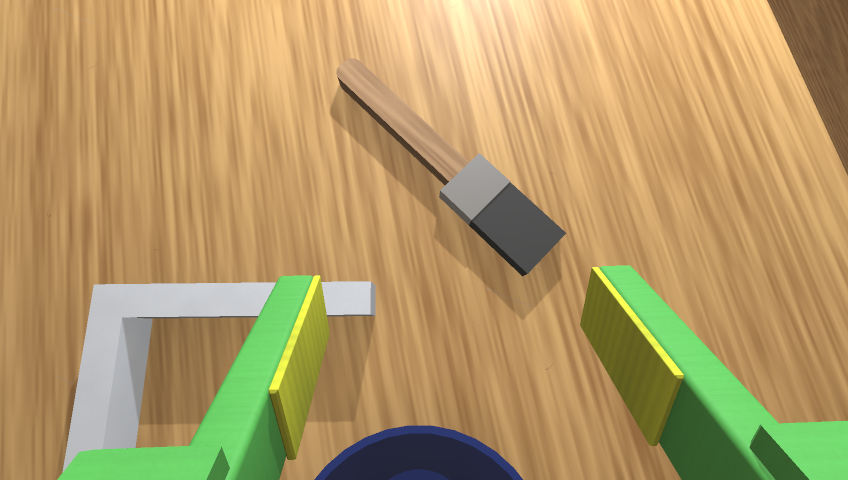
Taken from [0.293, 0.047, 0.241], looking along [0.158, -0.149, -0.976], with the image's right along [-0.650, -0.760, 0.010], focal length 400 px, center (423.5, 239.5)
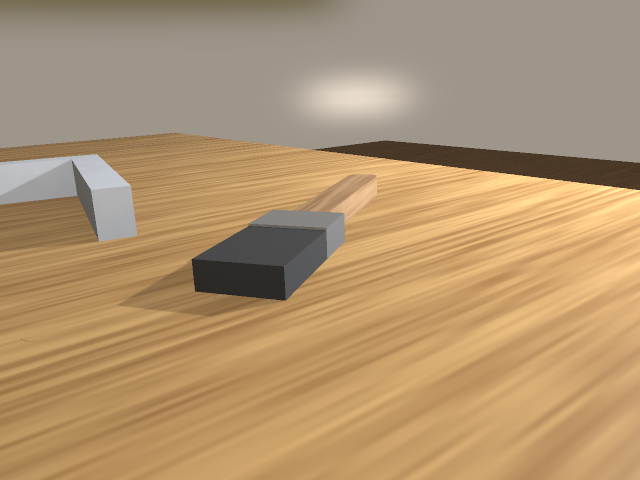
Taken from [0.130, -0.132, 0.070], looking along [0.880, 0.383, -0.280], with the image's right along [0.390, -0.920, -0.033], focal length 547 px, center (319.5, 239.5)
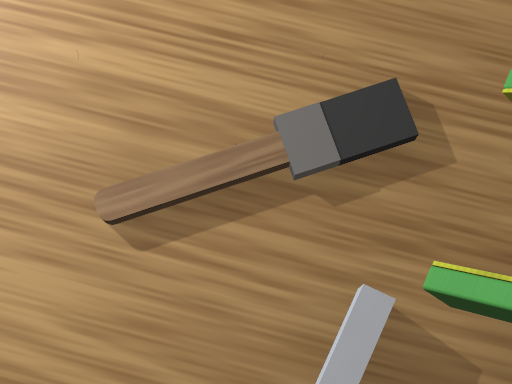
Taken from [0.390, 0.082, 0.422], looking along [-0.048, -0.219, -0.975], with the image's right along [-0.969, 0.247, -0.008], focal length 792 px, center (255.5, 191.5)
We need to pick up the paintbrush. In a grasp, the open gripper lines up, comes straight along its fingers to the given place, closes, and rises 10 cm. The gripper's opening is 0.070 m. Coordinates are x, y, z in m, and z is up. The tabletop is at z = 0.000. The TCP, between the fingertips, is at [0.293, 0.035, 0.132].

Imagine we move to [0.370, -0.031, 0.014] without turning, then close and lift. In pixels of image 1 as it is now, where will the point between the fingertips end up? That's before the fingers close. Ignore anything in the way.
[436, 146]

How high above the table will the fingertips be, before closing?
0.014 m

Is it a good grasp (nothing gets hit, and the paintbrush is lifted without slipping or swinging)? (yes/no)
no

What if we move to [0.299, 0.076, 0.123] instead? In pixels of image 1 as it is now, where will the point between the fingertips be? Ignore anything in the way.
[329, 380]

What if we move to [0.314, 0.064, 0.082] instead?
[353, 315]
